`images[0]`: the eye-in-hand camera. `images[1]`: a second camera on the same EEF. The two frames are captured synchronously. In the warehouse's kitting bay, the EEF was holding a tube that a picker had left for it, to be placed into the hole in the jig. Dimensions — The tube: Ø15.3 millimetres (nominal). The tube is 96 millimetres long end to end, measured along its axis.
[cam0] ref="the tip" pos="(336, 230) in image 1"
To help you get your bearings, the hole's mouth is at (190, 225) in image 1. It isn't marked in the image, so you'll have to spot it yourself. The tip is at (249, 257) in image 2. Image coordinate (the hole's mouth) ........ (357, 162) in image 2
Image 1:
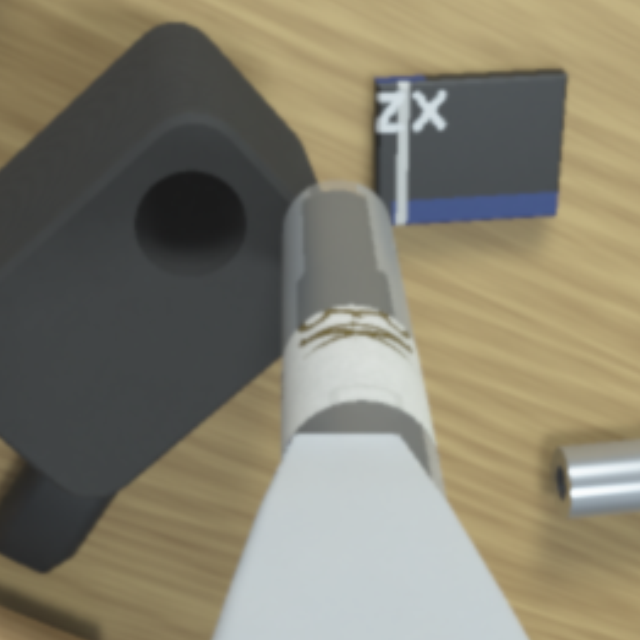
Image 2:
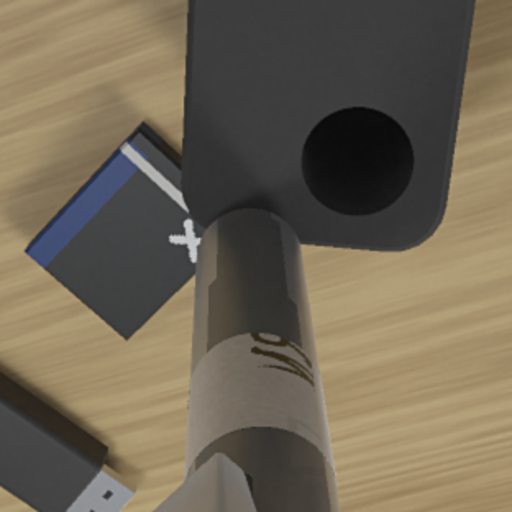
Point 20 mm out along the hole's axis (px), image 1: (199, 280)
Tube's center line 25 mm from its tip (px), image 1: (343, 295)
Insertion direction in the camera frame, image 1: [-0.11, -0.49, 0.86]
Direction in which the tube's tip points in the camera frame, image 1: [0.00, -0.46, 0.89]
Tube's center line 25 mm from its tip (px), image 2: (252, 321)
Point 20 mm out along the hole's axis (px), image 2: (353, 212)
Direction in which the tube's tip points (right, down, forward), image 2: [0.00, -0.46, 0.89]
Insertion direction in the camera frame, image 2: [0.11, -0.50, 0.86]
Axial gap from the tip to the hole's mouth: 2.0 mm
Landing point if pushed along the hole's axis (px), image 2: (250, 252)
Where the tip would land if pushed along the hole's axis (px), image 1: (334, 225)

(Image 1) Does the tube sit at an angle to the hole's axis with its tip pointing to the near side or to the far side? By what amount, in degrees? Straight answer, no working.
4° to the far side

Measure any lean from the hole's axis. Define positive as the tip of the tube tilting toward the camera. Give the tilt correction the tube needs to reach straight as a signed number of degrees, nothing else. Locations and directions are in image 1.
4

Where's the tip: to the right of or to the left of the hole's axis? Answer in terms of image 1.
Right

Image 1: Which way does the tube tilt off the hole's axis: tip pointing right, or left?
Right

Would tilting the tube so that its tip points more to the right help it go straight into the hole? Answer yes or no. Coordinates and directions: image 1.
no

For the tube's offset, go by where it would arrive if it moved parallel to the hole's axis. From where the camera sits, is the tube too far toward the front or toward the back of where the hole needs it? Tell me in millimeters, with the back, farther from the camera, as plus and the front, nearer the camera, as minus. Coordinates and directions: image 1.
+6.0 mm

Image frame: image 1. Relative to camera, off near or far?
Far

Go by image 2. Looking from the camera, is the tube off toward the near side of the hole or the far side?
Far side

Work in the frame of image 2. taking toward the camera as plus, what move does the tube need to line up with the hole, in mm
+16.0 mm
